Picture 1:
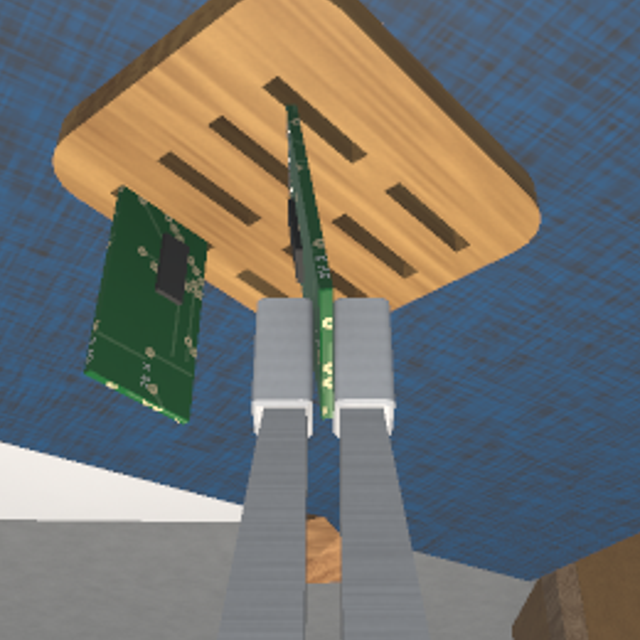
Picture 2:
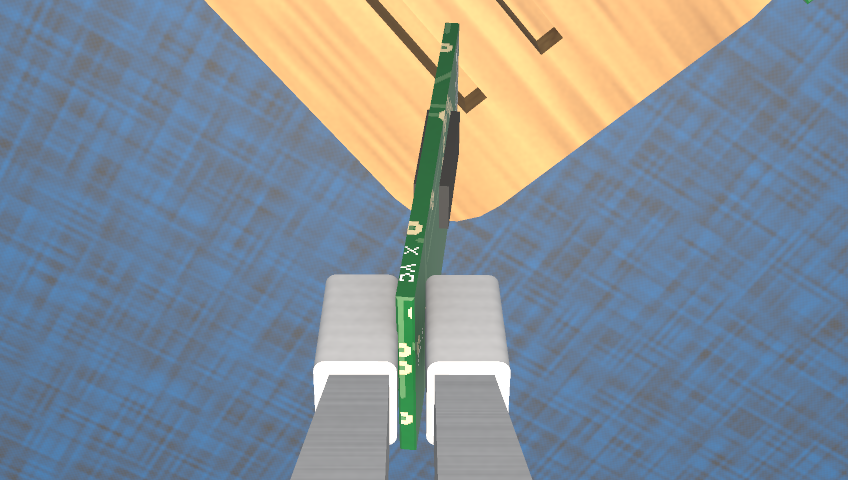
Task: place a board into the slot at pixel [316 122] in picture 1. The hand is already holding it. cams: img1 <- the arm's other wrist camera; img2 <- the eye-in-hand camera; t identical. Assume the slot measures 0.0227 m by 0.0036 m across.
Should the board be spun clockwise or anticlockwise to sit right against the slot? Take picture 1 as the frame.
anticlockwise
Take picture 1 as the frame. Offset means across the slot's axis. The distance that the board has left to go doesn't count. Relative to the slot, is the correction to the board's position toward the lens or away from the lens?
Away from the lens
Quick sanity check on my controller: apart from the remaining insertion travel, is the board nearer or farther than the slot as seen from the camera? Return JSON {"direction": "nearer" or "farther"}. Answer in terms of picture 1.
{"direction": "nearer"}
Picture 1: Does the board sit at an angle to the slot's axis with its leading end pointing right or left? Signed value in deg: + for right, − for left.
-6
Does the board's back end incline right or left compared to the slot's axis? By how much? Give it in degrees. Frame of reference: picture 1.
Right, 6 deg
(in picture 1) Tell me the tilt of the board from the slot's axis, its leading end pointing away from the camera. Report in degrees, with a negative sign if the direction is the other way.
14
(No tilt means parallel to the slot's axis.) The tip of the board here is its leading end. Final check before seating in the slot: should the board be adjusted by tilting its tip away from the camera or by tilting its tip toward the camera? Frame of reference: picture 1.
It should be adjusted by tilting its tip 14° toward the camera.
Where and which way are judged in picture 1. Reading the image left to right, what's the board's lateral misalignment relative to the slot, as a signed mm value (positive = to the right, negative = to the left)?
-3.6 mm
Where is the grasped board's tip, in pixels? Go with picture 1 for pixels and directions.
[293, 164]
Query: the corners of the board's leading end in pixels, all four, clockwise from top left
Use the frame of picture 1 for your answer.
[285, 104], [296, 103], [300, 219], [290, 220]
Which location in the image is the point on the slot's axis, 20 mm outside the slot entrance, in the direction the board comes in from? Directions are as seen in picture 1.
[315, 212]
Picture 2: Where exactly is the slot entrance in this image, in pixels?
[421, 42]
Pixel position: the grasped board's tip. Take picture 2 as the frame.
[451, 98]
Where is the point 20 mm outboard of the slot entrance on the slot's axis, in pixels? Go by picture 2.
[422, 98]
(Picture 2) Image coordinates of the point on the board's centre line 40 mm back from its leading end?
[412, 345]
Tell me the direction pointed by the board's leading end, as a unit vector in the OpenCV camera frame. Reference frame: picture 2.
[0.11, -0.67, 0.74]
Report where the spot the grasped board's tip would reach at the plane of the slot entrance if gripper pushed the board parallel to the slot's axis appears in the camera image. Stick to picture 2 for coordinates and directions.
[448, 63]
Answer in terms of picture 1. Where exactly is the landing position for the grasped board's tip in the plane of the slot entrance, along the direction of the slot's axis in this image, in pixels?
[295, 109]
